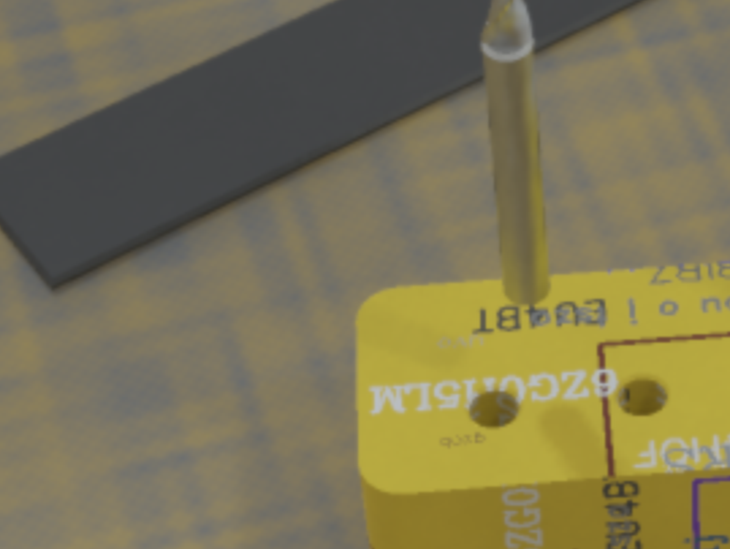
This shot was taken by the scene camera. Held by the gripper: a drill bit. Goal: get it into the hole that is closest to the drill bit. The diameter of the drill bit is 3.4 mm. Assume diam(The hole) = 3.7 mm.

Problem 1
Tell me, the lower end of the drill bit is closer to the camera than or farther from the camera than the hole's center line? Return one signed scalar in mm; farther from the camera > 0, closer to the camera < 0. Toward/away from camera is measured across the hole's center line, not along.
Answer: +1.3
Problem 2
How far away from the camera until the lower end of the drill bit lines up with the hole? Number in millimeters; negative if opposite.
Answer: -1.3
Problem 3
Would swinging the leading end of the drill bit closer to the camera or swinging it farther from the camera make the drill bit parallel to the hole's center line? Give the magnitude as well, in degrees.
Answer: 2° closer
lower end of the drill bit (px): [527, 291]
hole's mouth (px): [493, 406]
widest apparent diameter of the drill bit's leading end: 47 px
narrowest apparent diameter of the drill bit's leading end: 35 px
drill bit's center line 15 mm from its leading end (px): [515, 145]
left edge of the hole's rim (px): [468, 408]
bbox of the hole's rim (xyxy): [468, 387, 518, 425]
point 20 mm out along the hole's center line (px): [476, 212]
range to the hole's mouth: 24.5 cm
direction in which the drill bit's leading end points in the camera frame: [-0.01, 0.71, 0.71]
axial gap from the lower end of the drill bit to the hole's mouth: 10.4 mm
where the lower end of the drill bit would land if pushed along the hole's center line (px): [534, 389]
